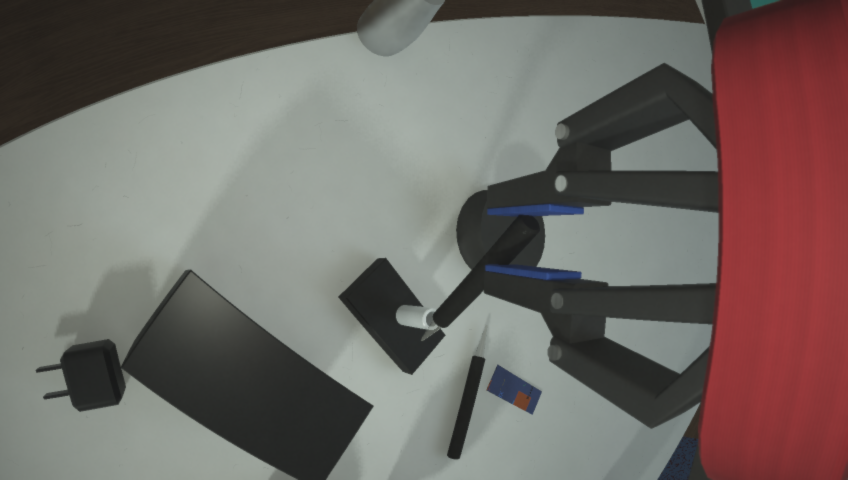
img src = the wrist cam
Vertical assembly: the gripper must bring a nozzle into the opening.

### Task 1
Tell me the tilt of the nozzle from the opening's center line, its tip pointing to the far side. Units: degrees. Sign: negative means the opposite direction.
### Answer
13

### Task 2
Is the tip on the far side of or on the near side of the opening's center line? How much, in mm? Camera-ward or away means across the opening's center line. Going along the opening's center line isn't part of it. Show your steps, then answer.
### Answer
Tip at x=421, y=339, opening at x=432, y=319
Gap along the axis ≈ 2.8 mm
Pushed straight in, it lands at x=418, y=339
Its miss has a component of 9.4 px to the near side
Scale that way ≈ 1.58 px/mm
Offset = 9.4 / 1.58 = 5.9 mm
So: Near side, 5.9 mm

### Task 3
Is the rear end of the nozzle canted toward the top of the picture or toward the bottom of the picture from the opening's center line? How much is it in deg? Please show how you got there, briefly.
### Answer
Tip at x=421, y=339
50 mm back along its center line: x=468, y=290
If it were straight, that would be at x=488, y=353
The difference has a component of 59.6 px toward the top of the picture
At about 2.38 px/mm, that's 59.6 / 2.38 = 25.0 mm
Its rear end leans asin(25.0 / 50) = 30° that way, so its tip points toward the bottom of the picture
So: Up, 30°

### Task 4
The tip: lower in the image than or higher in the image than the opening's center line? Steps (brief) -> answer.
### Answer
Tip at x=421, y=339, opening at x=432, y=319
Gap along the axis ≈ 2.8 mm
Pushed straight in, it lands at x=418, y=339
Its miss has a component of 22.2 px toward the bottom of the picture
Scale that way ≈ 1.91 px/mm
Offset = 22.2 / 1.91 = 11.6 mm
So: Lower
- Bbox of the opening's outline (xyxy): [425, 311, 438, 326]
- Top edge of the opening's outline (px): x=433, y=311
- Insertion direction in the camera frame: [-0.56, 0.07, 0.83]
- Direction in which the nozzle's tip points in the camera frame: [-0.40, 0.60, 0.70]
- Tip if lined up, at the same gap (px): x=435, y=319
